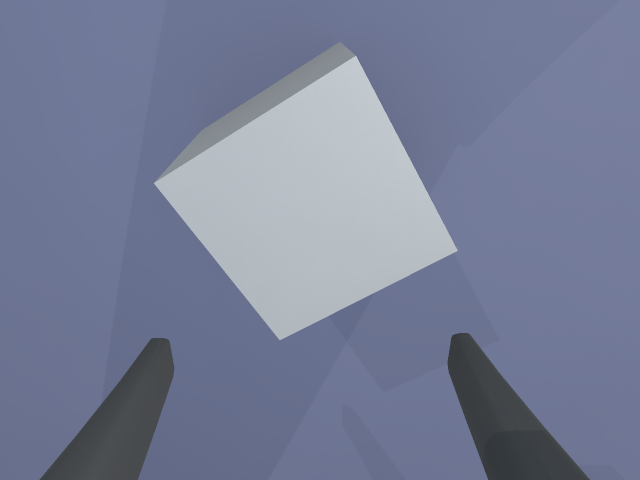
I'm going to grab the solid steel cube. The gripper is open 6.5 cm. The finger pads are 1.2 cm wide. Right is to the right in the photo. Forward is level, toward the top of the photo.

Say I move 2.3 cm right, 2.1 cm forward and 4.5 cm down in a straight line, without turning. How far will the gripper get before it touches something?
About 2.7 cm
